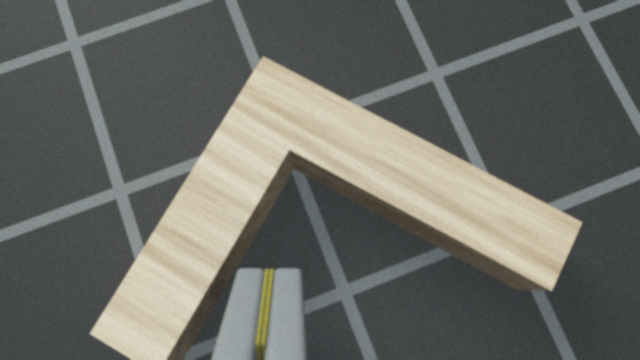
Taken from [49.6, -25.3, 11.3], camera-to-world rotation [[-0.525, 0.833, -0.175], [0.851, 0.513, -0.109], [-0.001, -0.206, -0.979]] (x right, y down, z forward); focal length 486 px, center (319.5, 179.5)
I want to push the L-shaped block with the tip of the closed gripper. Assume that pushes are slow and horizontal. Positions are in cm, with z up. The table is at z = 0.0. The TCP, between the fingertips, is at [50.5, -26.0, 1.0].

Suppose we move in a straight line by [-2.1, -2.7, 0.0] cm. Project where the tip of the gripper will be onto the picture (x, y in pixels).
[219, 150]

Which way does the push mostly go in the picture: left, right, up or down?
up

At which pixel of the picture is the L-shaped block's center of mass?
[318, 202]

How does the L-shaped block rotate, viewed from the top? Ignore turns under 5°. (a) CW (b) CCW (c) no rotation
a

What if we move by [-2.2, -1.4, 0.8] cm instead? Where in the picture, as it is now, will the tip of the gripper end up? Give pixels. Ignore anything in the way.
[267, 168]

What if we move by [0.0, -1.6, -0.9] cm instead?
[216, 260]
